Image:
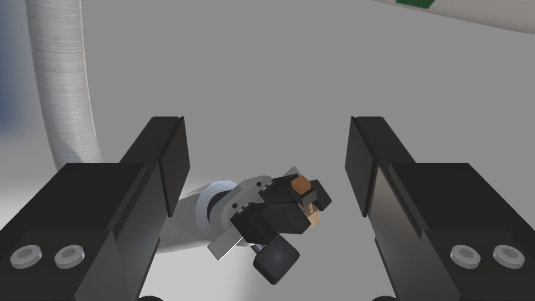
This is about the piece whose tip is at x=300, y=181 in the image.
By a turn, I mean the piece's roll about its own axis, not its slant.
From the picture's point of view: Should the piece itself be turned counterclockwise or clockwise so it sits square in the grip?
counterclockwise
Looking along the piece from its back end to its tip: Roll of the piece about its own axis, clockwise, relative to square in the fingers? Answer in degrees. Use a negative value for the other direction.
-14
